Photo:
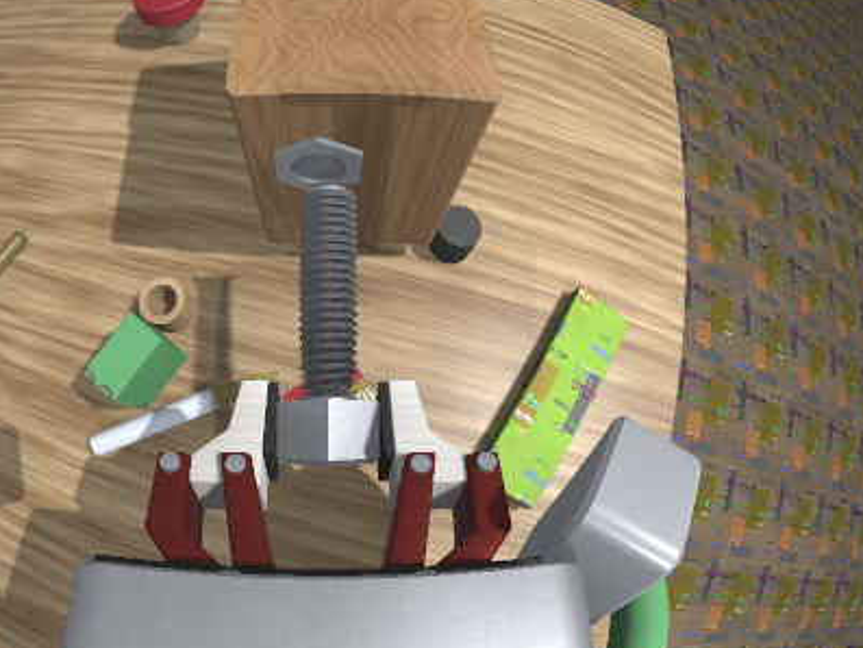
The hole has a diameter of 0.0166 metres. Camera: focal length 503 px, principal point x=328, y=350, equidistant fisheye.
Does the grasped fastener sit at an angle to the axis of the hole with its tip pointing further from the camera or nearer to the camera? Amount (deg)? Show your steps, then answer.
If it were straight, the grasped fastener would be seen about 62° from end-on
It's seen about 65° from end-on
Its rear end leans 65 - 62 = 3° further from the camera, so its tip points nearer to the camera
So: nearer, 3°

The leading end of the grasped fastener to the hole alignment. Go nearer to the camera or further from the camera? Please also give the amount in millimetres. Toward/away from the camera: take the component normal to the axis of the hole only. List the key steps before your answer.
Tip at x=328, y=196, hole at x=318, y=169
Gap along the axis ≈ 10.9 mm
Pushed straight in, it lands at x=328, y=163
Its miss has a component of 5.5 px nearer to the camera
Scale that way ≈ 1.77 px/mm
Offset = 5.5 / 1.77 = 3.1 mm
So: further, 3.1 mm

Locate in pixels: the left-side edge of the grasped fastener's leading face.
x=302, y=196

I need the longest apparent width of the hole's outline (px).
56 px

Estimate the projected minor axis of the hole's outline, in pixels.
29 px

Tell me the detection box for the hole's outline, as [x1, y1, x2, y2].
[290, 154, 346, 182]

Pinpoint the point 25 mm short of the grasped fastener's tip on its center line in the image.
x=328, y=281

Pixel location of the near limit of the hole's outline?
x=318, y=154

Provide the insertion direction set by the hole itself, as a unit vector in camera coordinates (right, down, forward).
[0.00, -0.98, 0.19]

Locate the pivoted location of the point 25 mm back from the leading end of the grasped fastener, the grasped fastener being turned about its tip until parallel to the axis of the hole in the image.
x=328, y=280
